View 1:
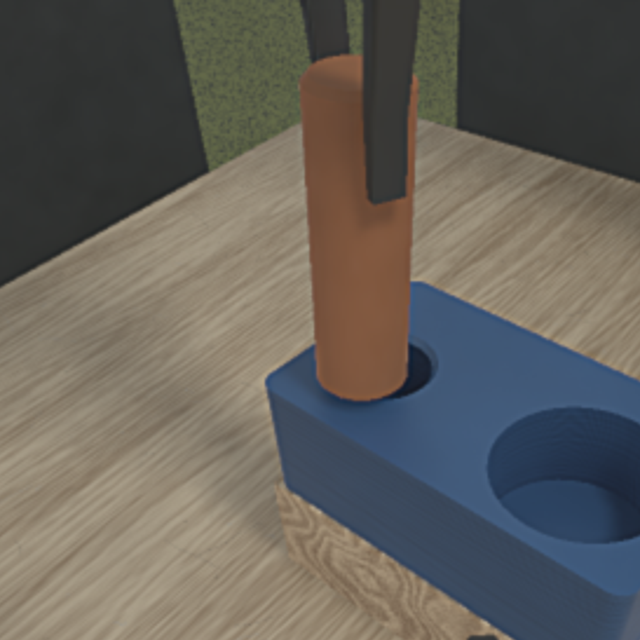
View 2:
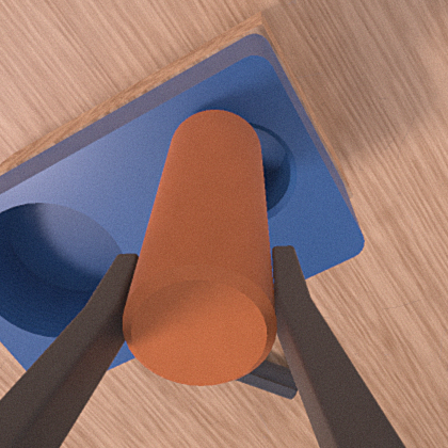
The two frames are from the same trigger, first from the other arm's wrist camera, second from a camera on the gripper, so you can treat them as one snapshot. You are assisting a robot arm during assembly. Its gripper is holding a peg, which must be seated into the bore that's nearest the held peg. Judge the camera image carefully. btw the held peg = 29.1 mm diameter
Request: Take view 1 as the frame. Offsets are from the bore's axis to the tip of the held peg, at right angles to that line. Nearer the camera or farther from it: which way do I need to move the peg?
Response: Farther from it.
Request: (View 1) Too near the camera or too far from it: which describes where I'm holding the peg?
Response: Too near the camera.
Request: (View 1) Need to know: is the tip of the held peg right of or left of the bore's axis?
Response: left
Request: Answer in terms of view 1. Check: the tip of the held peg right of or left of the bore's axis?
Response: left
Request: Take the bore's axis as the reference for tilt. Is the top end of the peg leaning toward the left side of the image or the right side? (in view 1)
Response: Right side
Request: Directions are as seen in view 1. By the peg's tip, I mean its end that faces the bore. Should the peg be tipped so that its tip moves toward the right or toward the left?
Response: Its tip should move toward the right.
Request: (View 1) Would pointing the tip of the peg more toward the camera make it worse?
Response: Yes
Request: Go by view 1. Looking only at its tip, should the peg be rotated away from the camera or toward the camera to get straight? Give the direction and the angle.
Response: Away from the camera, 2°
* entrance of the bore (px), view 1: [383, 364]
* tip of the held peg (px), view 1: [361, 377]
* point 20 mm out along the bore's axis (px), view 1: [380, 312]
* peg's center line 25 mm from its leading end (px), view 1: [361, 307]
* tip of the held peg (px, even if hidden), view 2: [215, 151]
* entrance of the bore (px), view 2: [241, 175]
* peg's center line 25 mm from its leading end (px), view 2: [212, 185]
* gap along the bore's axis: 3.5 mm
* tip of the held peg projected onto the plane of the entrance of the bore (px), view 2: [216, 147]
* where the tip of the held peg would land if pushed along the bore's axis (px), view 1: [362, 385]
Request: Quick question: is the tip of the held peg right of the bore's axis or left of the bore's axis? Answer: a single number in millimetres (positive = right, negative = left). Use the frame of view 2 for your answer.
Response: -9.2
